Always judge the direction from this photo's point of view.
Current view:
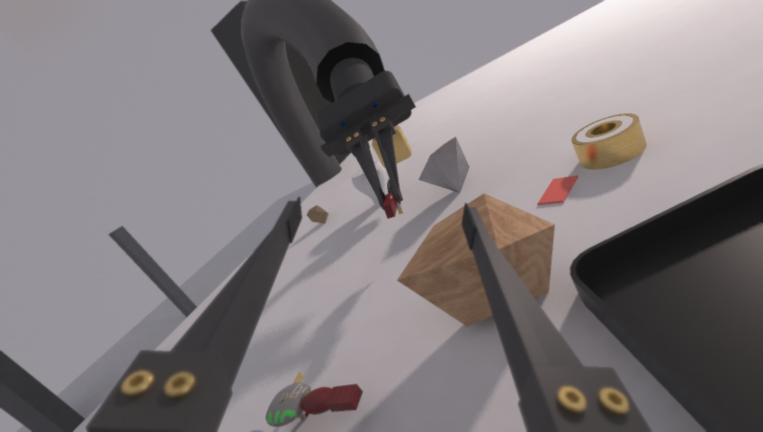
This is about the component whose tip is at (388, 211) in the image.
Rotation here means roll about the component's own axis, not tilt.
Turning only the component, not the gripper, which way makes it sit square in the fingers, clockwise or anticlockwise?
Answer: Anticlockwise
